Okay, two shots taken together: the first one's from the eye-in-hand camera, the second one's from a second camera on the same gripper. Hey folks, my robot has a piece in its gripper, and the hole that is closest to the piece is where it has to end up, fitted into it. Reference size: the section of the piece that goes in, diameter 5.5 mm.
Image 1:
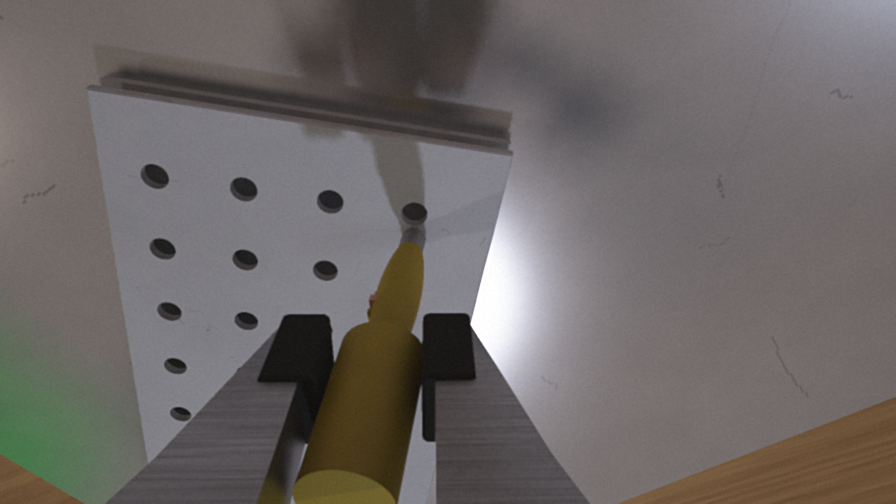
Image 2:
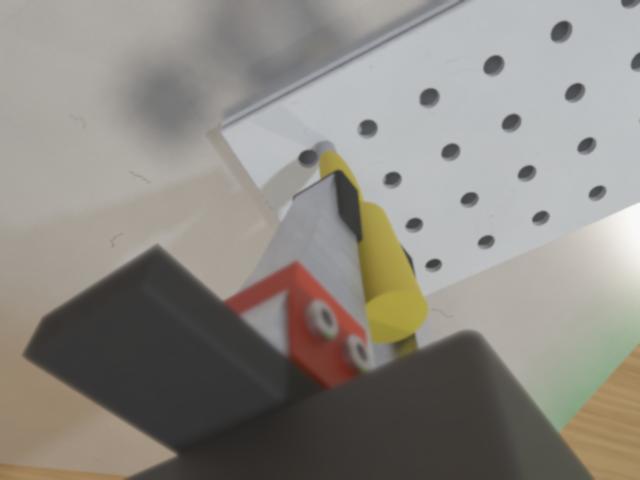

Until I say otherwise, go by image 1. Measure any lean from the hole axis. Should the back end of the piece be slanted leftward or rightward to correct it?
It should be slanted rightward.
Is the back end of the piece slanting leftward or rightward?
It slants leftward.
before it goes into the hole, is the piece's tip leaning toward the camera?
yes
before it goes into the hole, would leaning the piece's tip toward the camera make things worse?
yes
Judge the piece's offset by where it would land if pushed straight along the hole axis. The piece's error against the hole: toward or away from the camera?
Away
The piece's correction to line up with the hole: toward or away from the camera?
Toward
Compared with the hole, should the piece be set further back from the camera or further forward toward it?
Further forward
